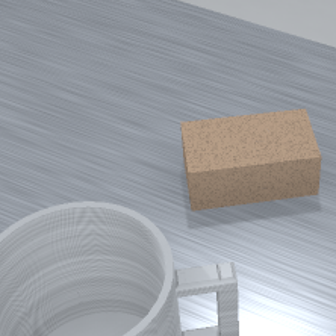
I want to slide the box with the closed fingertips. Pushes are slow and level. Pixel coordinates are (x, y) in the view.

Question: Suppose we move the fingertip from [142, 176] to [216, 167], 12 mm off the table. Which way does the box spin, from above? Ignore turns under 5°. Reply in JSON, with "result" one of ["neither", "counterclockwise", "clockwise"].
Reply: {"result": "neither"}

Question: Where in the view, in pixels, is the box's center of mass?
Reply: [249, 158]

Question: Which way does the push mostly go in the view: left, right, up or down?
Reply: right
